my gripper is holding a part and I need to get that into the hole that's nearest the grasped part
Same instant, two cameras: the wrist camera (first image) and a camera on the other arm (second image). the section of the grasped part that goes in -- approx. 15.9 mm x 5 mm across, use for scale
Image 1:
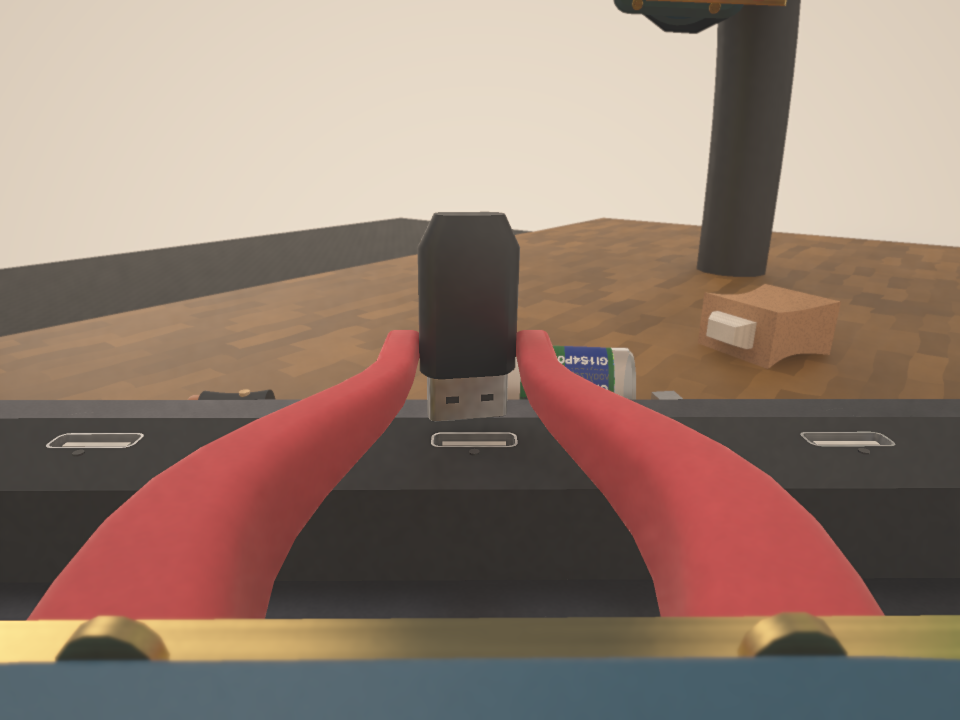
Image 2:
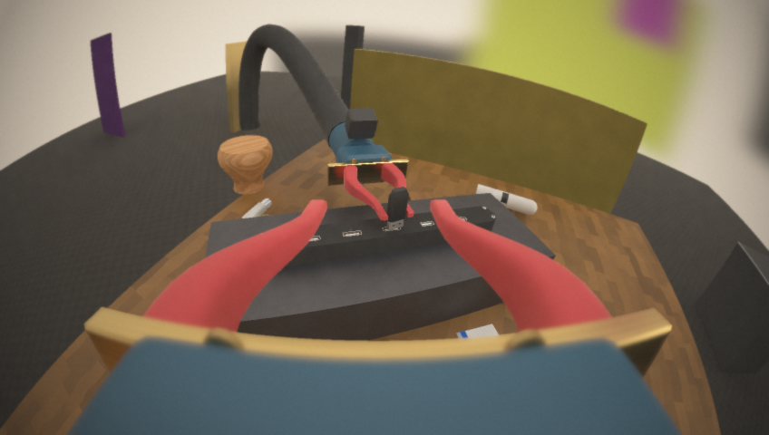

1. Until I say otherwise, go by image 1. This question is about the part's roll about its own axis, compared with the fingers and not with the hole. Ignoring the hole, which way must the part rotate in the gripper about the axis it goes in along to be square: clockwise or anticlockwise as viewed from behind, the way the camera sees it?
clockwise
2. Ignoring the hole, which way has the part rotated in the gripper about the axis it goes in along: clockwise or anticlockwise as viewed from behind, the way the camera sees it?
anticlockwise
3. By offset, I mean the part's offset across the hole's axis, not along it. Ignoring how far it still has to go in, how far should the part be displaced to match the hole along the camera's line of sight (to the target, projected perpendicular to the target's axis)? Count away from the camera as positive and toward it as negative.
-3.5 mm
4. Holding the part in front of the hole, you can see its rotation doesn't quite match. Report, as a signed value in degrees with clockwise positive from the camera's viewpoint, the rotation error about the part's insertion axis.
-12 degrees
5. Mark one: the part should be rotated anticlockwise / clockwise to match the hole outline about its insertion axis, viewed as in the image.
clockwise
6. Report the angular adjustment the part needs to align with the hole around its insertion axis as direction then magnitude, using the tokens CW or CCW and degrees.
CW 12
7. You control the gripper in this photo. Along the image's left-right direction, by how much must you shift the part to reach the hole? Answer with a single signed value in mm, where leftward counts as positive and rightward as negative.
-1.4 mm
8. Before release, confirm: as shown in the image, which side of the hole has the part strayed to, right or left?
Left
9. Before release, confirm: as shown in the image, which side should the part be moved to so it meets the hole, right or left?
Right
